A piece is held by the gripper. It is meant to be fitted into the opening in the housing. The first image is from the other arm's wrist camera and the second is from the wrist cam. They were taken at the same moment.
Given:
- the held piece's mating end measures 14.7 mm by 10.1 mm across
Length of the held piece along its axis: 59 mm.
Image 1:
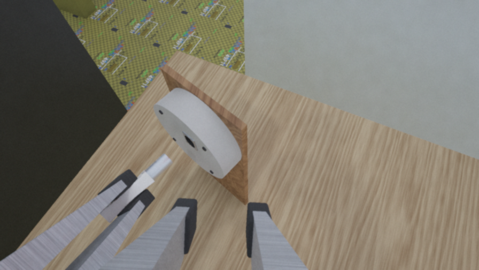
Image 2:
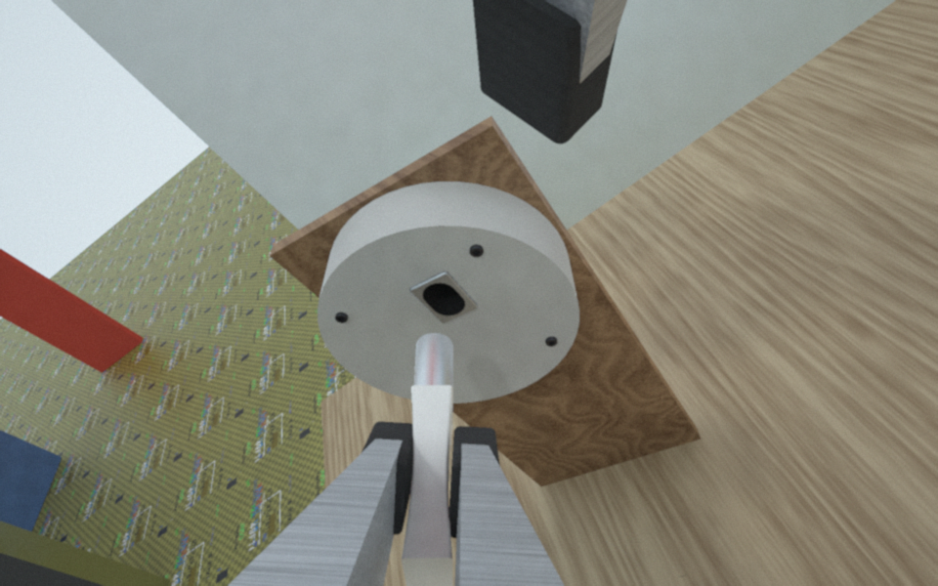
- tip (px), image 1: [168, 158]
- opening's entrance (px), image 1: [189, 141]
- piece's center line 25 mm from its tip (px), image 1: [143, 181]
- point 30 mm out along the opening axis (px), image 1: [161, 167]
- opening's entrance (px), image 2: [444, 299]
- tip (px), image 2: [434, 348]
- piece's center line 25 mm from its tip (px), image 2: [432, 428]
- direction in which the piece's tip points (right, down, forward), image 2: [-0.02, -0.73, 0.68]
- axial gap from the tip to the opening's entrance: 2.2 cm
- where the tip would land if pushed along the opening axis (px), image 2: [436, 294]
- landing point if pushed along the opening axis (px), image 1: [188, 139]
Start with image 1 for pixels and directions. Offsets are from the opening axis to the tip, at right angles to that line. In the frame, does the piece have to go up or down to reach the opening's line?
It has to go down in the frame.
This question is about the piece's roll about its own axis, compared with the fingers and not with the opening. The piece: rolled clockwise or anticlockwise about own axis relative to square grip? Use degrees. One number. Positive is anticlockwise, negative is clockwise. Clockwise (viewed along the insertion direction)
2
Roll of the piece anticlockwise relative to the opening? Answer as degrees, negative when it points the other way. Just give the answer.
-33
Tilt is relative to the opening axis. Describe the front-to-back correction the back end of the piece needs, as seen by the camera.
Leaning toward the camera
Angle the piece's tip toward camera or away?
away
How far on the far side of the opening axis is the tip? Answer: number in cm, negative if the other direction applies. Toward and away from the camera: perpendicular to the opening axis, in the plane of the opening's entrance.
-0.3
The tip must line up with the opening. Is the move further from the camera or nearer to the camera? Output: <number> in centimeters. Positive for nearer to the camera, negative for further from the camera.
-0.3
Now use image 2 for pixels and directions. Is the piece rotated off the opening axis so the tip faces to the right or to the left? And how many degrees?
0°
